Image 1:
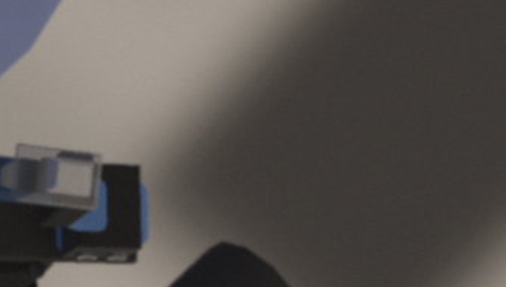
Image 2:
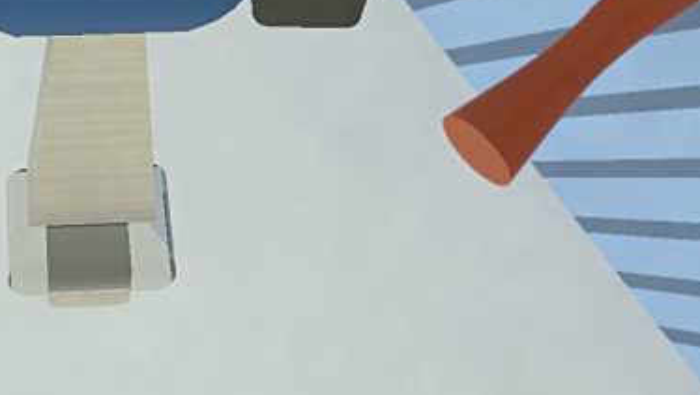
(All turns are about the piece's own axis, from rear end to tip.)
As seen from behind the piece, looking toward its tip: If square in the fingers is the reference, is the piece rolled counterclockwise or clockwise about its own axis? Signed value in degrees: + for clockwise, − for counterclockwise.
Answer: -4

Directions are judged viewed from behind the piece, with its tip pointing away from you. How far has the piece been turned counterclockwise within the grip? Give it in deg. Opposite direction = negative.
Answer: +4
